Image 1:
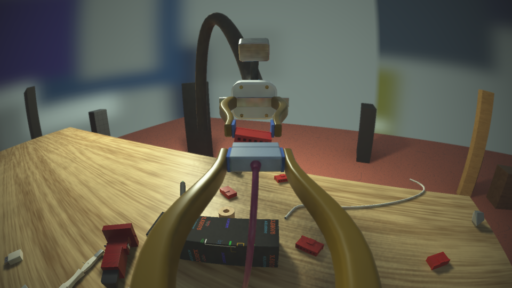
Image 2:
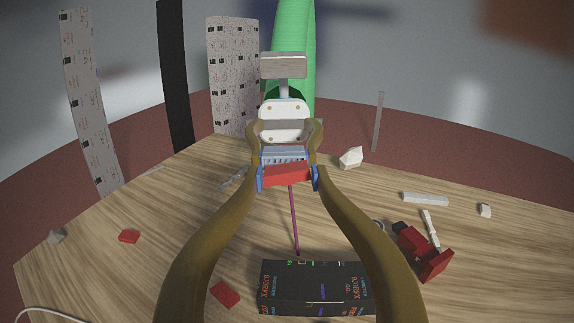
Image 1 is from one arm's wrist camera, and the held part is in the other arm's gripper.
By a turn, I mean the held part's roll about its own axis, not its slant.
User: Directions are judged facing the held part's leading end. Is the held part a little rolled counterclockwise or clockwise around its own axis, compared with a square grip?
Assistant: Clockwise
